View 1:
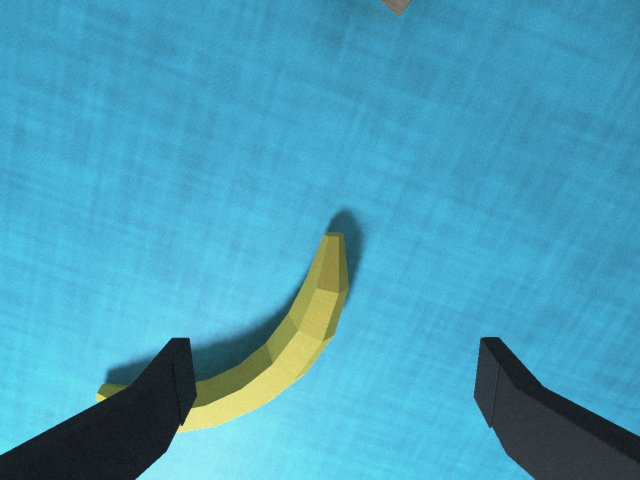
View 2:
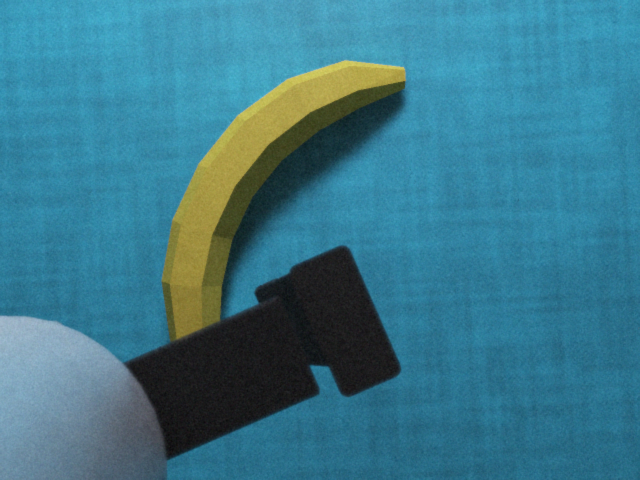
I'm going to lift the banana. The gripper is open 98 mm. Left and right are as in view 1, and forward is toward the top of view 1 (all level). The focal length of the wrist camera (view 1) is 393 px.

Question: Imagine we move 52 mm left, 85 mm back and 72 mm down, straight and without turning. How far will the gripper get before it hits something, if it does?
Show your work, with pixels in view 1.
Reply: Path of the gripper's tip: (333, 367) to (242, 416)
Height above the table: 83 mm to 11 mm
After 103 mm, a finger hits the banana at (164, 413).
Answer: About 103 mm

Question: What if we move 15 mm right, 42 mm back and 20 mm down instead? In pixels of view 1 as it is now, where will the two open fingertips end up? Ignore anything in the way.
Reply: (253, 423) and (485, 425)

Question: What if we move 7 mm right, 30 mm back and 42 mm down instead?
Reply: (243, 368) and (452, 369)

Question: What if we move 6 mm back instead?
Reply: (195, 381) and (474, 382)

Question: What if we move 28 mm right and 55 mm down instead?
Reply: (290, 299) and (496, 298)

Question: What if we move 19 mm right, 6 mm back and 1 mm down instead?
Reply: (248, 381) and (528, 382)
